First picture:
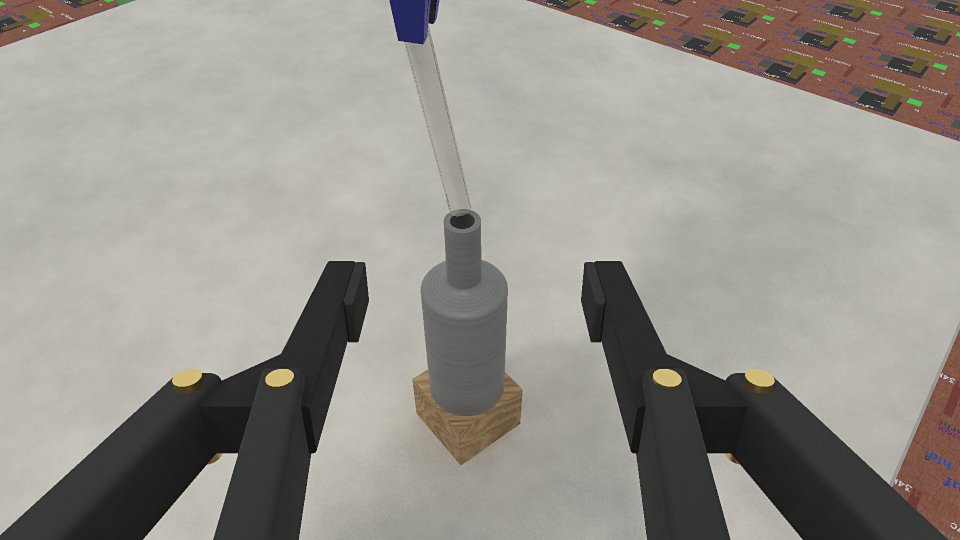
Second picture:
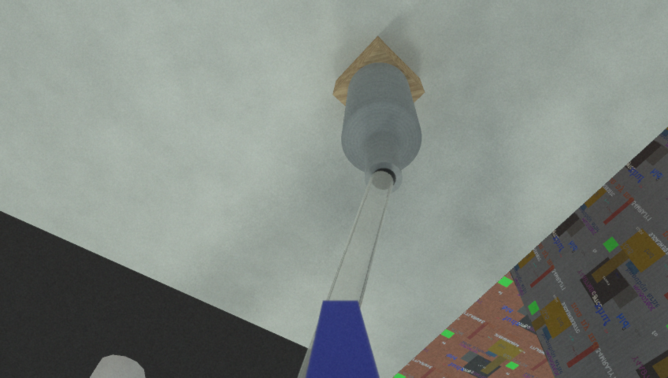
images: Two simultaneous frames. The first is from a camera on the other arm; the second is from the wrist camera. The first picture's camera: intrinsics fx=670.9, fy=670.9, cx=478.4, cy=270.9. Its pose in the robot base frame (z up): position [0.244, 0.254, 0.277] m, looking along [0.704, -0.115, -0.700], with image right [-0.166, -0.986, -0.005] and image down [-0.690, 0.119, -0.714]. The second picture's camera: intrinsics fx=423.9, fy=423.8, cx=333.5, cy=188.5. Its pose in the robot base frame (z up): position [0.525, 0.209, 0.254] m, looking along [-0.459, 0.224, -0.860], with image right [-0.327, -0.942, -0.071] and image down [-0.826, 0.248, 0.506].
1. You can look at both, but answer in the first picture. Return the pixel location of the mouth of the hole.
(462, 220)

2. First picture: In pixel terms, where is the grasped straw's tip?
(460, 208)

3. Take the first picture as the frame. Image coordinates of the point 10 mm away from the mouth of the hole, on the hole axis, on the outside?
(461, 200)

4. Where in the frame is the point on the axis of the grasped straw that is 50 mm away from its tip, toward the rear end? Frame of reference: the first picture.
(431, 94)

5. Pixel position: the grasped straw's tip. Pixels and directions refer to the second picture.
(381, 181)

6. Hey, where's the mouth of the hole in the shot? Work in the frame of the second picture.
(383, 178)

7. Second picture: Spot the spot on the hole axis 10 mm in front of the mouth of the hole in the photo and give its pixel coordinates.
(384, 191)

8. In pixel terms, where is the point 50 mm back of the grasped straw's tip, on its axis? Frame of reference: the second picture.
(355, 266)

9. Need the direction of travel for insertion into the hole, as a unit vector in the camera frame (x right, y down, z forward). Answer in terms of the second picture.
[0.07, -0.51, 0.86]

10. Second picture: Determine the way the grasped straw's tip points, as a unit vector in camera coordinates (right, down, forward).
[0.24, -0.50, 0.83]

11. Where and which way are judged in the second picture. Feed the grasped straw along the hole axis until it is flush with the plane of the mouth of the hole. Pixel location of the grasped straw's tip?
(381, 175)

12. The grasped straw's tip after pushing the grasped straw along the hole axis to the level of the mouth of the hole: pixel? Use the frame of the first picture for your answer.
(460, 218)

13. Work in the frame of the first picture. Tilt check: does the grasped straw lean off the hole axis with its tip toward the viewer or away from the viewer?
toward

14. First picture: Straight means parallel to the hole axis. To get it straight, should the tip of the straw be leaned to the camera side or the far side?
Lean it 1.6° to the far side.

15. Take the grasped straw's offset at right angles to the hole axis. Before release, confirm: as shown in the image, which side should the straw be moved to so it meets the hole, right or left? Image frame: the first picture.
Right

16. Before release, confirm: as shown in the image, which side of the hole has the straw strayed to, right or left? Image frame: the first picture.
Left

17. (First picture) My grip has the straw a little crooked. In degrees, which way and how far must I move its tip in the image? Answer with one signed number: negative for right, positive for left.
9.9°

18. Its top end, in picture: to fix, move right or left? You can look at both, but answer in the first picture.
right

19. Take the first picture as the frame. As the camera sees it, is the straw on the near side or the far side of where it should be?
the far side

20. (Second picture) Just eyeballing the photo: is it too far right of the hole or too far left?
It's too far left.

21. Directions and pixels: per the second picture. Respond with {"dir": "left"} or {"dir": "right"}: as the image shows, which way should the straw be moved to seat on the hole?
{"dir": "right"}
